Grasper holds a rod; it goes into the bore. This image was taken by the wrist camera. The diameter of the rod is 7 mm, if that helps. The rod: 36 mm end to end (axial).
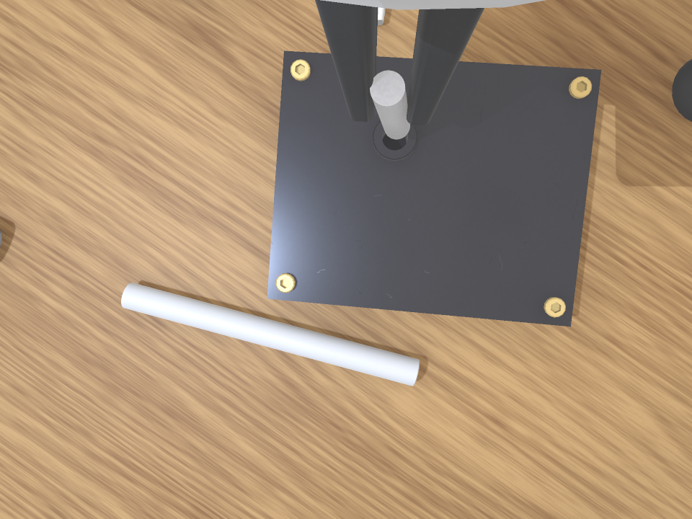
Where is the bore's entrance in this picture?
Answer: (394, 137)
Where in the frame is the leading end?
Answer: (396, 126)
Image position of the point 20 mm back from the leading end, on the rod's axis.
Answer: (392, 108)
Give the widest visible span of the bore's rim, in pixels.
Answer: 26 px
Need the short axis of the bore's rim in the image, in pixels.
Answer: 26 px
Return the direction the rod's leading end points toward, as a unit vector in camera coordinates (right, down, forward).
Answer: [0.15, -0.05, 0.99]
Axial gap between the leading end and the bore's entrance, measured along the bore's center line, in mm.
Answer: Unclear from nearly end-on: roughly 1 to 17 mm. A side view would settle it.
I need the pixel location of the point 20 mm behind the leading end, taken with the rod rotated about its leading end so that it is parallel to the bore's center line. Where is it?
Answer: (399, 110)
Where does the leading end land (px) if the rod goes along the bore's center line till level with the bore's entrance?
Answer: (395, 133)
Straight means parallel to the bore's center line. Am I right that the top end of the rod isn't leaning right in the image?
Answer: Yes
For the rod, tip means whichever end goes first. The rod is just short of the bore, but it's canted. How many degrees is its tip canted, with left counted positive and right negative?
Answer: -4°
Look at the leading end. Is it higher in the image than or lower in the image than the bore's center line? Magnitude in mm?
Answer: higher, 1.1 mm
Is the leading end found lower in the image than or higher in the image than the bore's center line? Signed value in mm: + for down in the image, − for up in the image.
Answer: -1.1
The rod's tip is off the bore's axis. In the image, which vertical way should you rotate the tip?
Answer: Up
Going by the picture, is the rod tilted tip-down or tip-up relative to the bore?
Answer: tip-down
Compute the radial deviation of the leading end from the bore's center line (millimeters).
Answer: 1.1 mm
